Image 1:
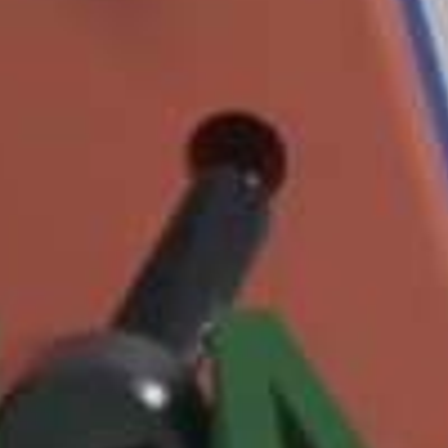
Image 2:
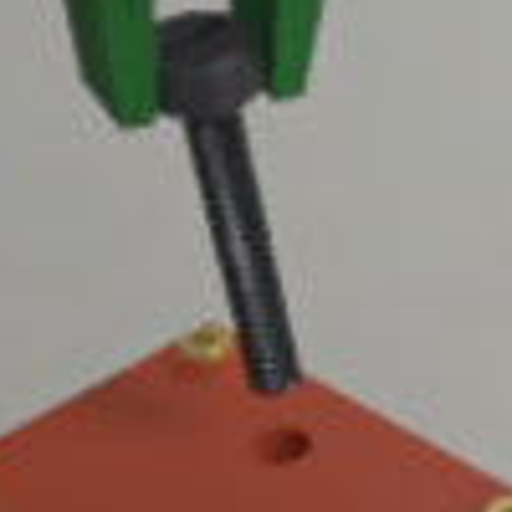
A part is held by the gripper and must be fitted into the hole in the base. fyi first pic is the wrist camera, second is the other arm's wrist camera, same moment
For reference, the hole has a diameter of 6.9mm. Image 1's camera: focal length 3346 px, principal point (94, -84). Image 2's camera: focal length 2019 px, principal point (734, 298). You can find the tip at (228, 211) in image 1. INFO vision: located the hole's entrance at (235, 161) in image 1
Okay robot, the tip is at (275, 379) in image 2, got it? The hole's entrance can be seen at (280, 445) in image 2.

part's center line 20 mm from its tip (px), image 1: (171, 316)
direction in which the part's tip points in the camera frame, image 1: [0.20, -0.22, 0.95]
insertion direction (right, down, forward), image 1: [0.09, -0.15, 0.99]
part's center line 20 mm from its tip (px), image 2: (240, 234)
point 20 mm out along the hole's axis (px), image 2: (260, 293)
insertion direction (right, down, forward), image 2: [-0.02, 0.83, 0.55]
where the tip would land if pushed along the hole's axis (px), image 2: (284, 450)
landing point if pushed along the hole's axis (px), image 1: (235, 177)
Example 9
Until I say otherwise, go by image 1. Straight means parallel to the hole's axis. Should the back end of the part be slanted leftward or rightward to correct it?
It should be slanted rightward.
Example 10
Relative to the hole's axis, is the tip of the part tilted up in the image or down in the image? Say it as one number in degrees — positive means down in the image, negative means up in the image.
-5
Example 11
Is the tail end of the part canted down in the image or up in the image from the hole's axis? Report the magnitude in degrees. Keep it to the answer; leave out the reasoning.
5 degrees down
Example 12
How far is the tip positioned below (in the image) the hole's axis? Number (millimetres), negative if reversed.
1.0
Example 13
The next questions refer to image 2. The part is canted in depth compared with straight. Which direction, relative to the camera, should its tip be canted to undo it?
Toward the camera
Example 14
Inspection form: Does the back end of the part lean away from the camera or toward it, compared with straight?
The back end leans 6° toward the camera.
